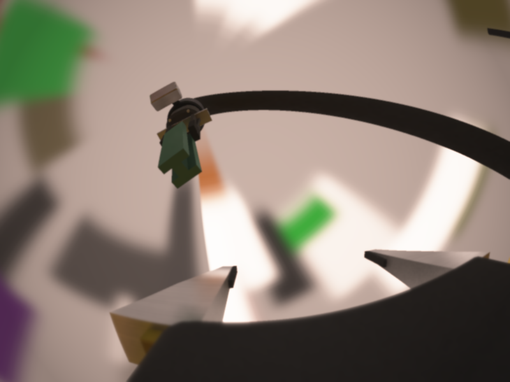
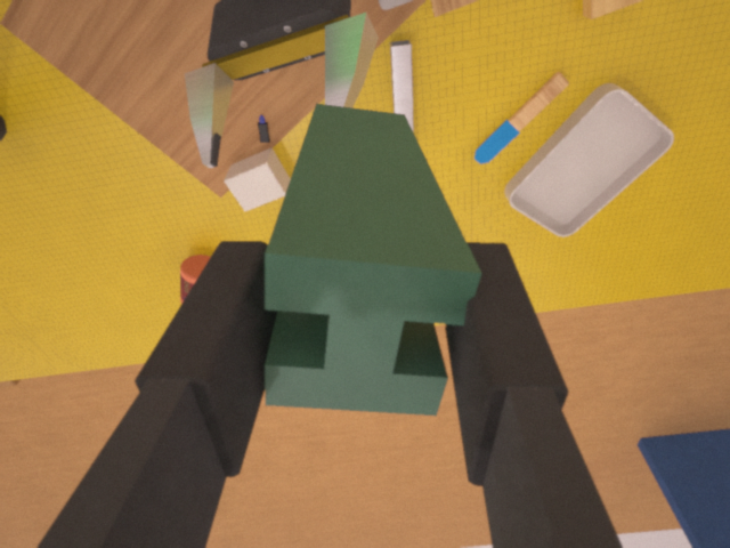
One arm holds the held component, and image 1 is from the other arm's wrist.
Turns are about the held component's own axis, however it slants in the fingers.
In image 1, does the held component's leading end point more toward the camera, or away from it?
Toward
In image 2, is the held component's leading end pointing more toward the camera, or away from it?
Away
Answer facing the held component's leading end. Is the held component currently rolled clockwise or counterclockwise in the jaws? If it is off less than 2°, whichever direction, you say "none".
Counterclockwise
